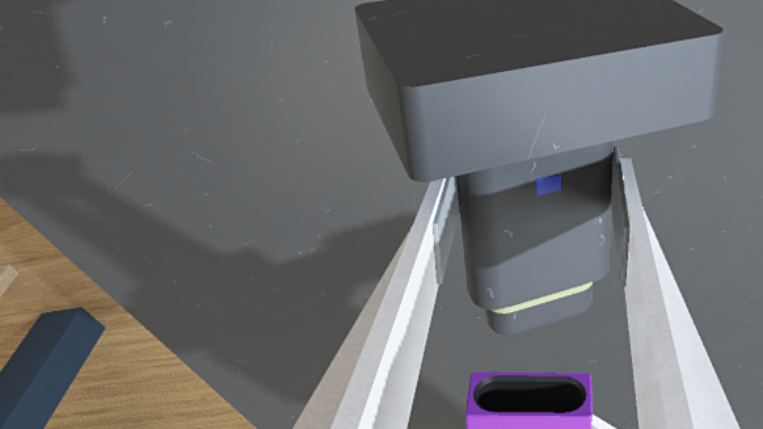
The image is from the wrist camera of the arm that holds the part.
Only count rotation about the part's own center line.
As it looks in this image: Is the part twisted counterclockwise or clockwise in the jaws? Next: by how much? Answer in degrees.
Counterclockwise, 23.6°

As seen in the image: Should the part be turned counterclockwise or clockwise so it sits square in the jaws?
Clockwise

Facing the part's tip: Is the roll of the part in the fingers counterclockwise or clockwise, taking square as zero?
Clockwise
